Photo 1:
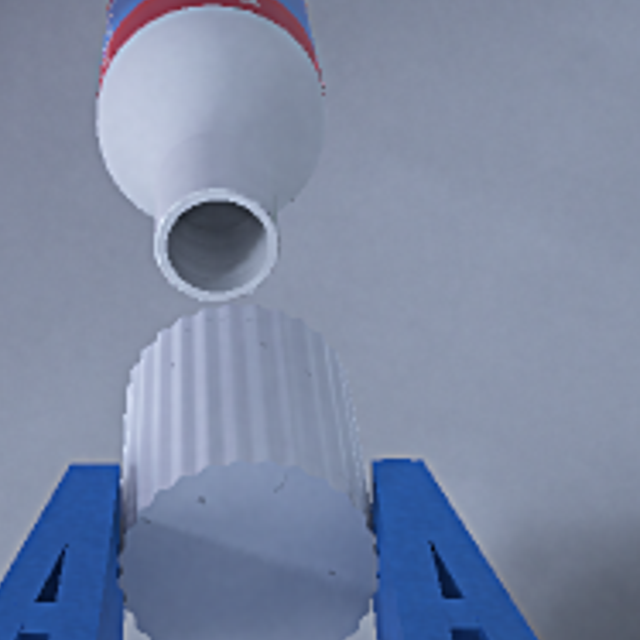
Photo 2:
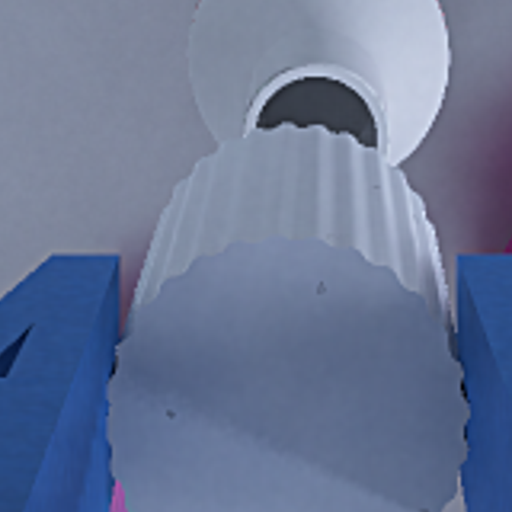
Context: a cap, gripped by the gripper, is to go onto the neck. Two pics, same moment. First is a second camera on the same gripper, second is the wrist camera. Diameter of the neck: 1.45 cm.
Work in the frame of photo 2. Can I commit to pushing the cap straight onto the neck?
No. Shift the cap 1 mm right and 1 mm towards the camera. Then push it straight on.

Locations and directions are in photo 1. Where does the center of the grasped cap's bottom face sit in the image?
[238, 402]

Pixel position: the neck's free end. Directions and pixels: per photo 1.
[217, 246]

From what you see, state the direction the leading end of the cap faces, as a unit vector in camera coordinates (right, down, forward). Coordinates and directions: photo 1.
[-0.01, -0.33, 0.94]

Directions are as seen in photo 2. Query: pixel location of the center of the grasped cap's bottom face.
[295, 268]

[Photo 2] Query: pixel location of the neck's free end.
[315, 138]

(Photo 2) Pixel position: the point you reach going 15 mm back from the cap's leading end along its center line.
[290, 349]

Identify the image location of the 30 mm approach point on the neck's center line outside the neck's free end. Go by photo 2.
[312, 243]

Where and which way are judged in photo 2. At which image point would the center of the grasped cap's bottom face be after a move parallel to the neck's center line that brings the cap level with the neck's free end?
[302, 144]

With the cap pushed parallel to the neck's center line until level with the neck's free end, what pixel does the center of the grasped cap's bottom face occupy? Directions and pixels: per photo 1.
[228, 241]
